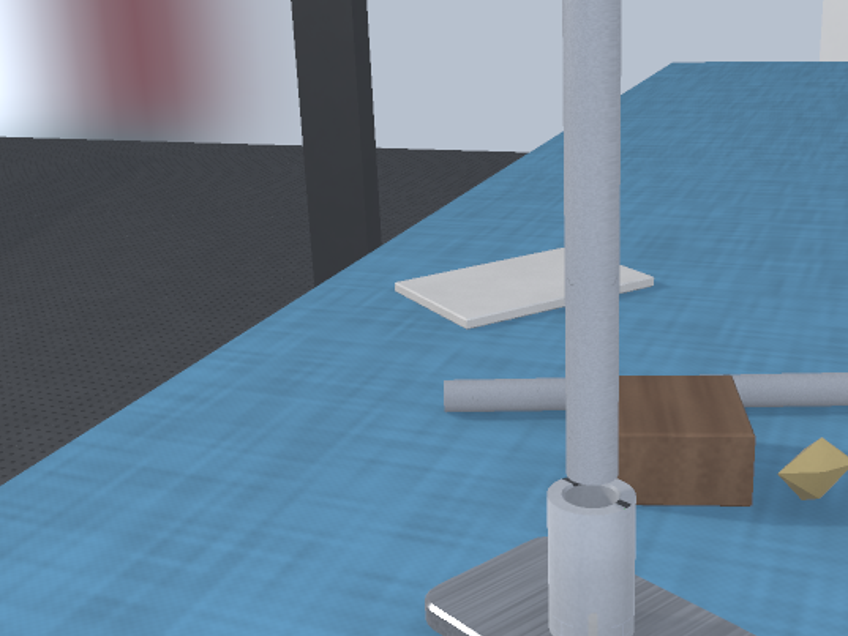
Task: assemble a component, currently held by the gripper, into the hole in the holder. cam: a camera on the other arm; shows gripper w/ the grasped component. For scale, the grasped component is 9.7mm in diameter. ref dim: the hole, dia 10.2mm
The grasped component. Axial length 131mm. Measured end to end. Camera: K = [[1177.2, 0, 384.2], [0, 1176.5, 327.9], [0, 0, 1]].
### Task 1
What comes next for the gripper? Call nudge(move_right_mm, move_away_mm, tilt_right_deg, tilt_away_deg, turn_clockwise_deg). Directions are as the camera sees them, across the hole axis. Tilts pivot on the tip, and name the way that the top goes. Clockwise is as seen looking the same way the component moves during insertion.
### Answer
nudge(-0.2, 0.2, 0, 0, 0)
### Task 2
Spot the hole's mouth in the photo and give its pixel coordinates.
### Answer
(591, 494)
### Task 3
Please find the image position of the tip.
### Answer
(592, 473)
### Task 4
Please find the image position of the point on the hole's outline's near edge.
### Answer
(591, 506)
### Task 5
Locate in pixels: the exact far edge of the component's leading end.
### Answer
(592, 462)
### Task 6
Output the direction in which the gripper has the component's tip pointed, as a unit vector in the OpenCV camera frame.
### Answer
[0.06, 0.94, 0.33]
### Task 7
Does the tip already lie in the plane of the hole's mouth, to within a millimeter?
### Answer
No
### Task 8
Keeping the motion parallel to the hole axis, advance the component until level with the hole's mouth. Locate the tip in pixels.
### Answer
(592, 494)
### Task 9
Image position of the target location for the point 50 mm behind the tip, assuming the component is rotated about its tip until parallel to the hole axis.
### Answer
(592, 218)
